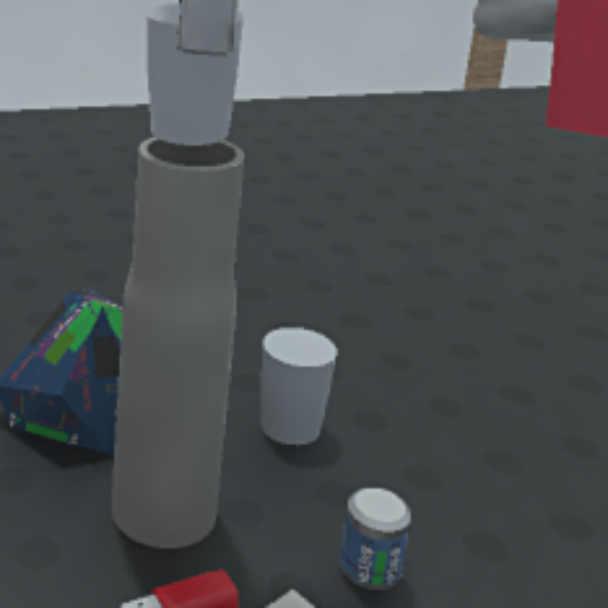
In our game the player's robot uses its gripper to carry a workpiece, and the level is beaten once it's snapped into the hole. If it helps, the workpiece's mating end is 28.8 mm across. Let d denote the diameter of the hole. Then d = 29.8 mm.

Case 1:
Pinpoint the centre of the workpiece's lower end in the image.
(189, 131)
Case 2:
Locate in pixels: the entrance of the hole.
(191, 150)
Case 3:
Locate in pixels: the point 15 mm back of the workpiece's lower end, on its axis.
(191, 87)
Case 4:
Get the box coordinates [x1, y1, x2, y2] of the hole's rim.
[146, 136, 236, 166]
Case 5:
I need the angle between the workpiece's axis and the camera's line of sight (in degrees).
69.5
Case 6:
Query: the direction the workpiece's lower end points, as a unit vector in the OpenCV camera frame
[-0.02, 0.94, 0.35]
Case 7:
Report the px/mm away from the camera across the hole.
1.0
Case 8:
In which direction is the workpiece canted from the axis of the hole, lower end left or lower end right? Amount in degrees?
1.8° right
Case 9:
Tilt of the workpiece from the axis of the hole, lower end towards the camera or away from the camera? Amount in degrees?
2.3° away
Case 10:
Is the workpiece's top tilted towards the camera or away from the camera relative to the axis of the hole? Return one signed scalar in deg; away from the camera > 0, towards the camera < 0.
-2.3
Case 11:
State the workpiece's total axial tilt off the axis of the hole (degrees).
2.9
